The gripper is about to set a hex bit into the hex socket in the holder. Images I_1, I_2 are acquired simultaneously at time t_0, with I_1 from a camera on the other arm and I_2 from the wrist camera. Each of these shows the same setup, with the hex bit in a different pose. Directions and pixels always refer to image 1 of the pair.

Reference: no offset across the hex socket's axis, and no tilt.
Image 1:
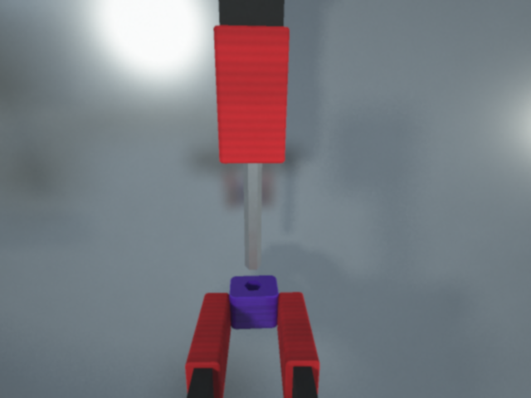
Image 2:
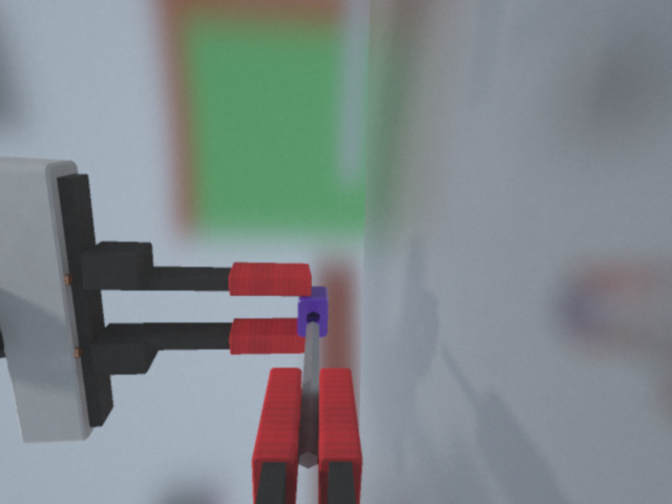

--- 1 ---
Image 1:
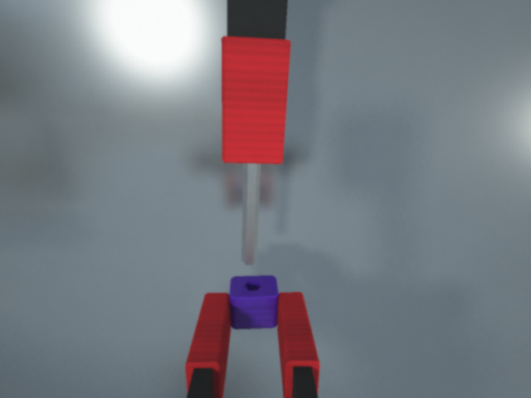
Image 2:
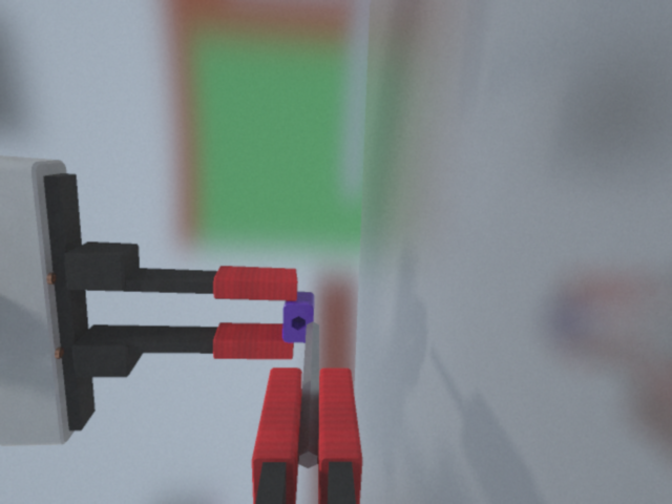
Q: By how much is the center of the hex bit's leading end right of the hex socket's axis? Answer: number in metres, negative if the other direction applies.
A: -0.0016
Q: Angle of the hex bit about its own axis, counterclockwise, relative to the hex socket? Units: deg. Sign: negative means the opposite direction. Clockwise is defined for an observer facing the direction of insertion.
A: 1
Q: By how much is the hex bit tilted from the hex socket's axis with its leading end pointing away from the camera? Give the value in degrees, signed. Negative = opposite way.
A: -1
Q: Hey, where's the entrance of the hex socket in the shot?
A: x=253, y=285
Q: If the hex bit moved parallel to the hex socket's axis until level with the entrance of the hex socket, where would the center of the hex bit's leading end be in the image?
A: x=249, y=275
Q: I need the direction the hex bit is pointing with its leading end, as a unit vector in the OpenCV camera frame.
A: [-0.05, 0.93, 0.38]

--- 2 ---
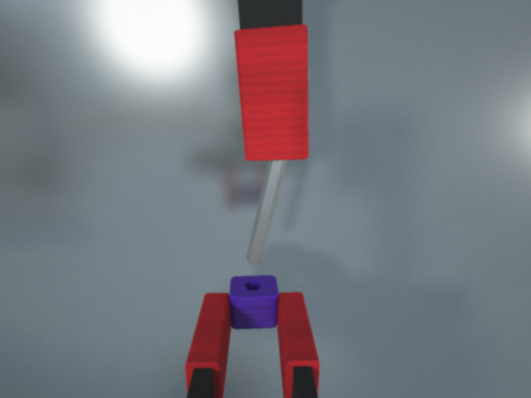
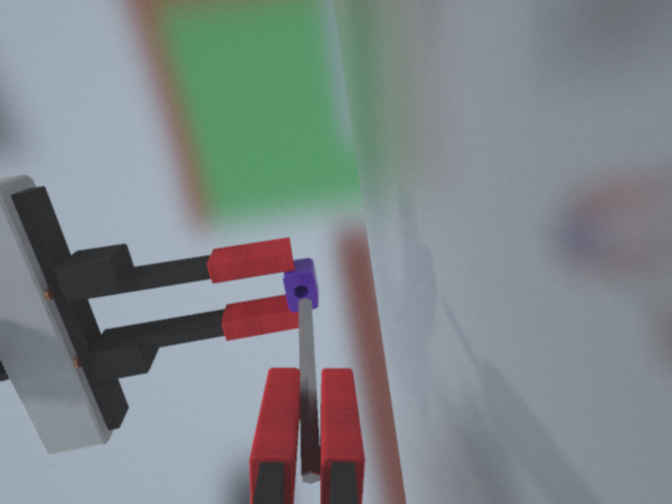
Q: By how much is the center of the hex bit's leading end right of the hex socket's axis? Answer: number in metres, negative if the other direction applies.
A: 0.0002
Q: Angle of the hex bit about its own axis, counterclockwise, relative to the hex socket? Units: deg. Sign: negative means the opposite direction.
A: -10
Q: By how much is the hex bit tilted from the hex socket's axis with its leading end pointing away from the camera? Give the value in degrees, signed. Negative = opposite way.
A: -1
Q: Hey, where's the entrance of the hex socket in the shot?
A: x=253, y=285
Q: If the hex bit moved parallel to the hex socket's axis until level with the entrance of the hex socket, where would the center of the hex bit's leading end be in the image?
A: x=253, y=282
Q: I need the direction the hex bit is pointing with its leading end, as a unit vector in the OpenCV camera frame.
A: [-0.22, 0.91, 0.36]

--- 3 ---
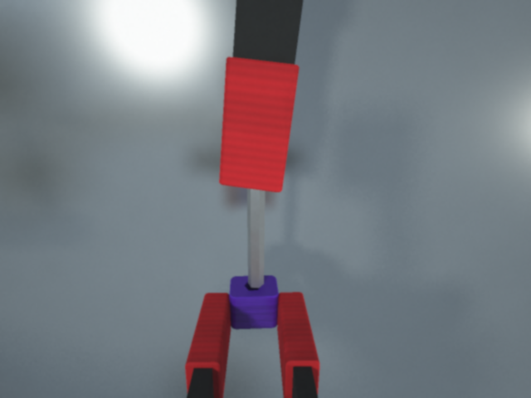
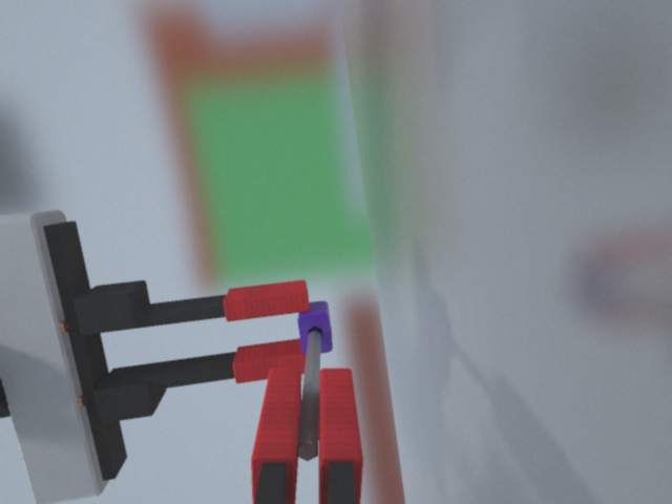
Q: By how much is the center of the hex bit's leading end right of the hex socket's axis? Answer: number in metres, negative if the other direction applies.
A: 0.0012
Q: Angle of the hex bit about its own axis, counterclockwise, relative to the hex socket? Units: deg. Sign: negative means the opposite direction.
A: -9
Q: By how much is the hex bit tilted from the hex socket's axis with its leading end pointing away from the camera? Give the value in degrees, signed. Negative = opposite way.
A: 0
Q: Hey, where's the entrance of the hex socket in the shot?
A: x=253, y=285
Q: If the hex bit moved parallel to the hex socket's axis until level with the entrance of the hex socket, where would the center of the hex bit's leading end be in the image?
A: x=255, y=286
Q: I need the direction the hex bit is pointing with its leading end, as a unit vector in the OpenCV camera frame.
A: [-0.01, 0.92, 0.39]
